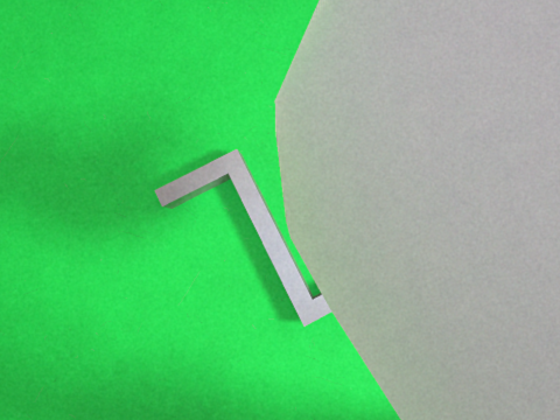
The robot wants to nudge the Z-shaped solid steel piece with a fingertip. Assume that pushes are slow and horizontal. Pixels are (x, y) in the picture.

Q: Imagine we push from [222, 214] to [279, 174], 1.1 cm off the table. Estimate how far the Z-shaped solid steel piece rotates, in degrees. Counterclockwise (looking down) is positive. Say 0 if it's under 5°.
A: -23
